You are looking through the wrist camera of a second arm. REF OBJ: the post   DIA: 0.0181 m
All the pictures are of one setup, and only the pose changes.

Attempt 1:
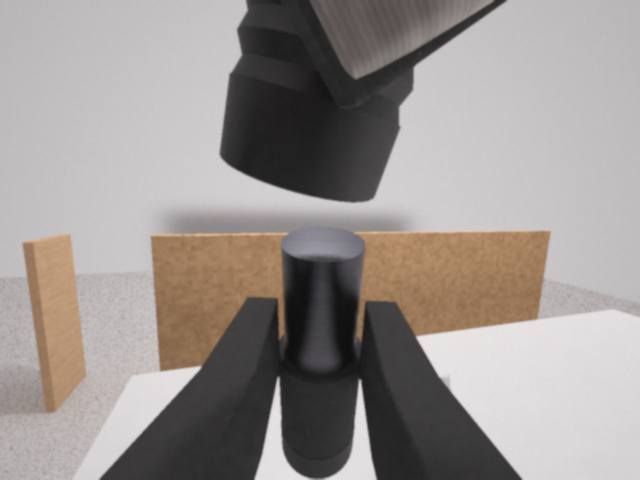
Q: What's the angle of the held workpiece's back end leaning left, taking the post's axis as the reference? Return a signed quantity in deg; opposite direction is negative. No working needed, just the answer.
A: -14

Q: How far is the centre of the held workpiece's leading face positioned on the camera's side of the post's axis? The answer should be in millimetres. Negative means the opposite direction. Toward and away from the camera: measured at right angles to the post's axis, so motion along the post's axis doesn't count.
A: 3.0

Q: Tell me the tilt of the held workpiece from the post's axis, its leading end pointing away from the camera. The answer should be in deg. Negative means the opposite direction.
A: 1

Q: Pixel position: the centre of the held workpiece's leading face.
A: (300, 173)

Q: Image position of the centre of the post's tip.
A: (323, 241)

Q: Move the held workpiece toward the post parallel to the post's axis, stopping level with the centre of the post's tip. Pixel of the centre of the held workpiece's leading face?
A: (301, 247)

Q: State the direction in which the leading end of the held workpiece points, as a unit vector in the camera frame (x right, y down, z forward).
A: [-0.27, 0.87, 0.40]

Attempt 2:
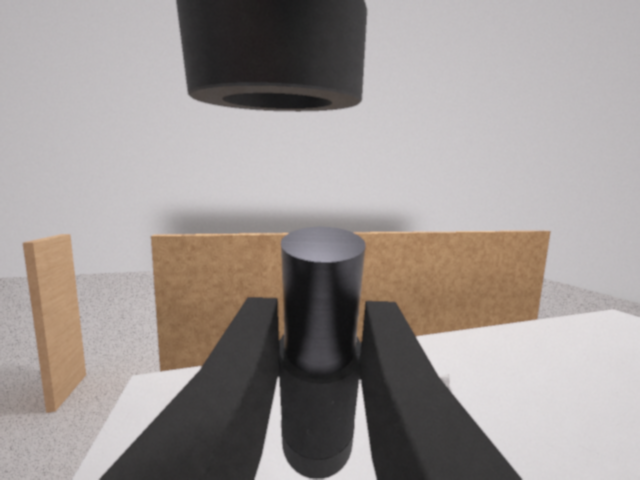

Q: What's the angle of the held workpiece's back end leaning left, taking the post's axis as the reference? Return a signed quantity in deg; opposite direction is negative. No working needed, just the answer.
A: 0

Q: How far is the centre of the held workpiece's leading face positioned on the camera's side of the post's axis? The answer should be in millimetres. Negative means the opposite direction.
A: 1.1

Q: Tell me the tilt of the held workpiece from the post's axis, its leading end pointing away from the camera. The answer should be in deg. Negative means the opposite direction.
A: -5

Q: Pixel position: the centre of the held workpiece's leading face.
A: (278, 102)

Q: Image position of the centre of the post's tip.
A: (323, 241)

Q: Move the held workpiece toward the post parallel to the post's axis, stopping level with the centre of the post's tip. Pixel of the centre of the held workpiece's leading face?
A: (283, 244)

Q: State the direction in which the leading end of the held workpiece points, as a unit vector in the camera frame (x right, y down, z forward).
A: [-0.02, 0.94, 0.33]

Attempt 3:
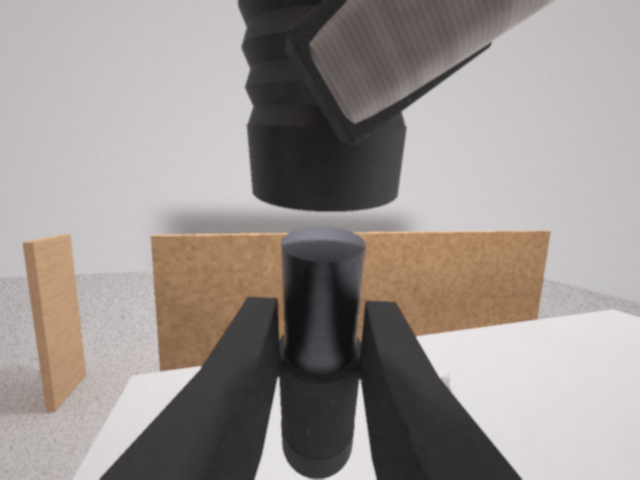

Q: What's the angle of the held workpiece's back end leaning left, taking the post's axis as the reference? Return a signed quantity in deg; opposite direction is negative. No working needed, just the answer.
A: 0

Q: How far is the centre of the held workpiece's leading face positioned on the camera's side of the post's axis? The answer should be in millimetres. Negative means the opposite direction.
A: -0.1

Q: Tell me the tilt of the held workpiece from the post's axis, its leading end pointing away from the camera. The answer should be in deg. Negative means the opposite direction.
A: 0

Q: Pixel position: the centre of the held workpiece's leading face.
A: (324, 190)

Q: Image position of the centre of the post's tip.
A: (323, 241)

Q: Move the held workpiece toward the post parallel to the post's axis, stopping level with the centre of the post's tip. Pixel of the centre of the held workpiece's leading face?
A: (323, 241)

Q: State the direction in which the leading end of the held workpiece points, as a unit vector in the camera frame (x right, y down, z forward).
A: [-0.02, 0.91, 0.41]

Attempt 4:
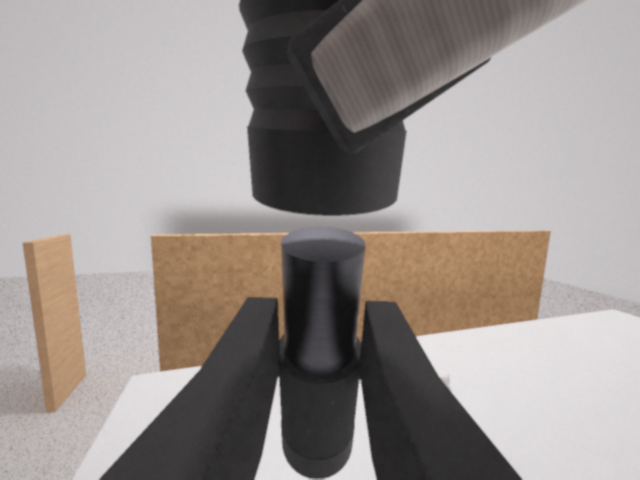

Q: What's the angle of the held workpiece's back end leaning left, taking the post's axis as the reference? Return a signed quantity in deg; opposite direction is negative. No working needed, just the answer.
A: 0

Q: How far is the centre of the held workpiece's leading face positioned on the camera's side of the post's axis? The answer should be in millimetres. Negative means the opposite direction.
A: 0.0

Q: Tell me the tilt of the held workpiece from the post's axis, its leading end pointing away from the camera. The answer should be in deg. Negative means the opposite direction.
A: 0

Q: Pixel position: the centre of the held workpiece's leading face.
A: (324, 193)

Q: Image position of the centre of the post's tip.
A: (323, 241)

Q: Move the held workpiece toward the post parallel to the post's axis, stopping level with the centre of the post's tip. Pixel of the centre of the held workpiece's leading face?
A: (323, 241)

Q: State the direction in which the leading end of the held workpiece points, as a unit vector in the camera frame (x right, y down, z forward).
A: [-0.02, 0.91, 0.41]

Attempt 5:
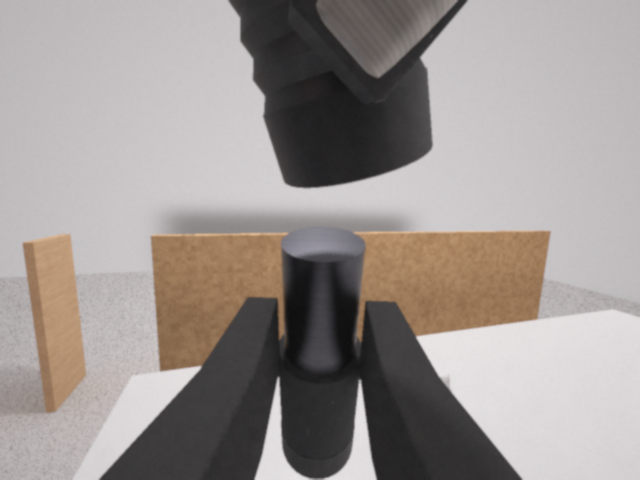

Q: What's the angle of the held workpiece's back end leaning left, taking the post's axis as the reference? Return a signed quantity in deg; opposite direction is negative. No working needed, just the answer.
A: 16

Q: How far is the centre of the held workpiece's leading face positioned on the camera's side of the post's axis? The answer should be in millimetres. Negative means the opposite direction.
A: -1.1

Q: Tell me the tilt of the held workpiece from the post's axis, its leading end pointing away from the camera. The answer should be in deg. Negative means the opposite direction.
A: 4

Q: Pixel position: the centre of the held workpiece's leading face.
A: (354, 161)

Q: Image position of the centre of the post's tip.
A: (323, 241)

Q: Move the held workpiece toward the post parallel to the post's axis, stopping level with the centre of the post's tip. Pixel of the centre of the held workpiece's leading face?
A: (348, 240)

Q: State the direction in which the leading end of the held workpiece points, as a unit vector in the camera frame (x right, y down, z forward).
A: [0.25, 0.86, 0.44]

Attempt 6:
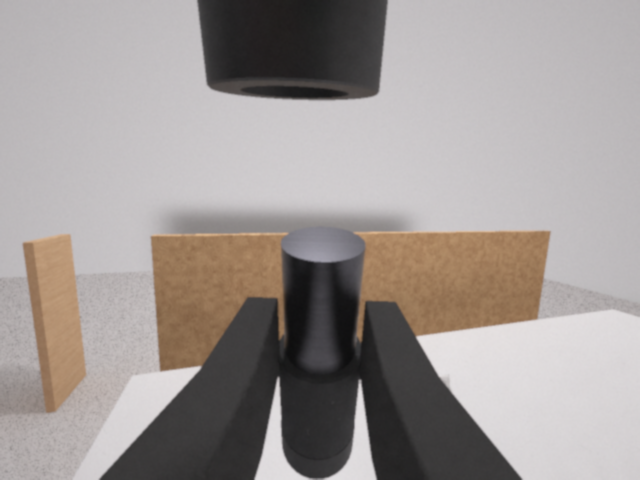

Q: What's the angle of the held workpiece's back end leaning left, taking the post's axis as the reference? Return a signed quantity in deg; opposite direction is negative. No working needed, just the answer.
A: 0

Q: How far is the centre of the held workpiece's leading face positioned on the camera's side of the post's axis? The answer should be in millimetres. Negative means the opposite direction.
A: 0.4

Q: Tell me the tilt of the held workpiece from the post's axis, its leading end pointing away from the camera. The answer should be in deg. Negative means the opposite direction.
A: -2

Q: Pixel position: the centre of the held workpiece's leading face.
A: (295, 93)

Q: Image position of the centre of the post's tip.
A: (323, 241)

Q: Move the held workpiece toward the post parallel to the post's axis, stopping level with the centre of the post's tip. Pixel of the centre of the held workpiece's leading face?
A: (297, 242)

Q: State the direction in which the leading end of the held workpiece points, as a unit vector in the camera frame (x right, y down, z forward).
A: [-0.03, 0.92, 0.38]

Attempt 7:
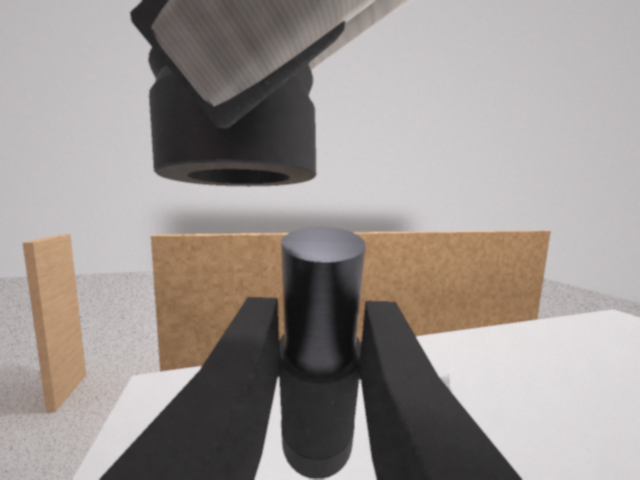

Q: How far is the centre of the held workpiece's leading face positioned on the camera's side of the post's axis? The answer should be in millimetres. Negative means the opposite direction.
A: 0.1

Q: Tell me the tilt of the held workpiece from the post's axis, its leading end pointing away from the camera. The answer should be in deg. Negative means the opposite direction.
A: -20

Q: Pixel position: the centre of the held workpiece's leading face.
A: (241, 177)

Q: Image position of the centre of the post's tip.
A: (323, 241)

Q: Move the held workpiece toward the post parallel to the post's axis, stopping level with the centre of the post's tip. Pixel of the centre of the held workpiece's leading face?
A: (247, 244)

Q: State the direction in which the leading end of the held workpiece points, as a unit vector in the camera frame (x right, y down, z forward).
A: [0.02, 1.00, 0.08]
